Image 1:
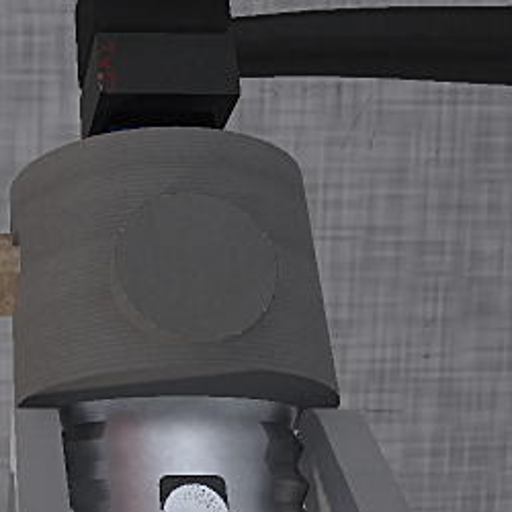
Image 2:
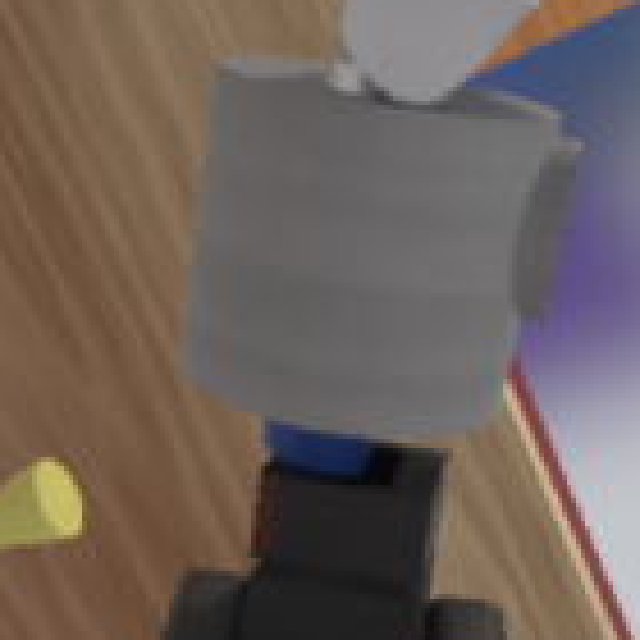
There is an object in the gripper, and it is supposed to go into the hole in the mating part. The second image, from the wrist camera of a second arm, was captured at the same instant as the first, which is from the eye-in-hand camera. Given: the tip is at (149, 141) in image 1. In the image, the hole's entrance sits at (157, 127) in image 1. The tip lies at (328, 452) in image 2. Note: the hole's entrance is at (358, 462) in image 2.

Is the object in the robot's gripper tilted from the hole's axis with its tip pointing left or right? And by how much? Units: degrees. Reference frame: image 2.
3° left
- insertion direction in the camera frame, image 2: [-0.11, 0.92, 0.38]
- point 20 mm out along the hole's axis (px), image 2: (383, 251)
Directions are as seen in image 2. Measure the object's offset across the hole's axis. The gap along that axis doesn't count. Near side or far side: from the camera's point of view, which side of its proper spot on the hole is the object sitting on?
Far side
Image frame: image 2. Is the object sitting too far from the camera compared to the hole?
Yes
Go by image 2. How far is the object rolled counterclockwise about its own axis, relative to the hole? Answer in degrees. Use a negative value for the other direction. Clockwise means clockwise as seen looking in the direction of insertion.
2
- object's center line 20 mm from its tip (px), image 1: (163, 292)
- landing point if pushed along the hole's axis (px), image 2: (328, 455)
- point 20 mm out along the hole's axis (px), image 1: (171, 283)
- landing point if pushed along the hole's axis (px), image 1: (148, 138)
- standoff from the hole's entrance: 0.3 mm
